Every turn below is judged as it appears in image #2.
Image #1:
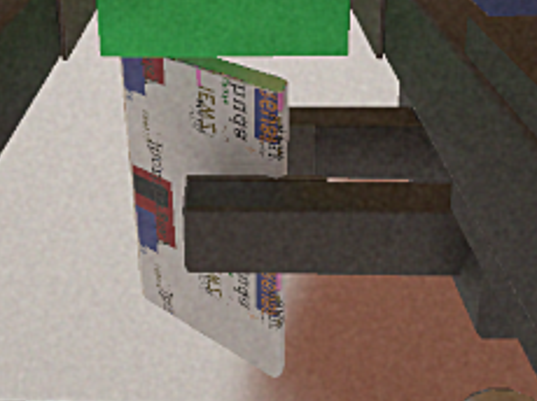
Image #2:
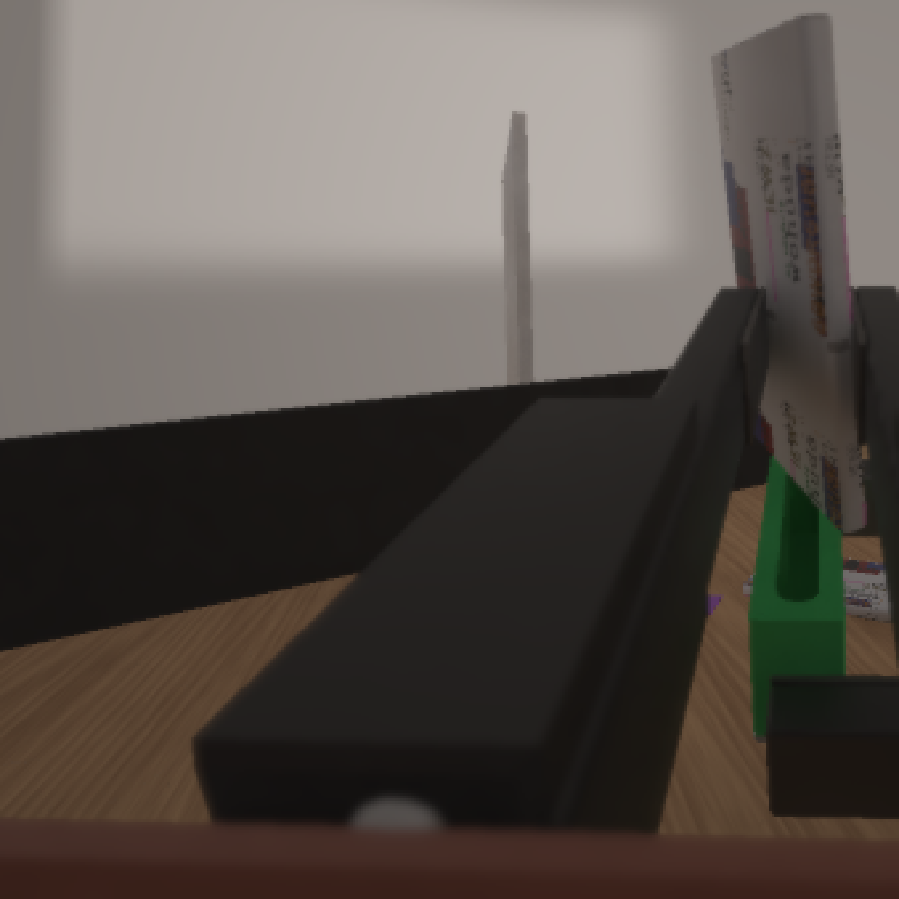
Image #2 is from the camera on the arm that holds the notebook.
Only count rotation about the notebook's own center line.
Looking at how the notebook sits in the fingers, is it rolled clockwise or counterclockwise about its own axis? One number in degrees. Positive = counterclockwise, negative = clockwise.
+28
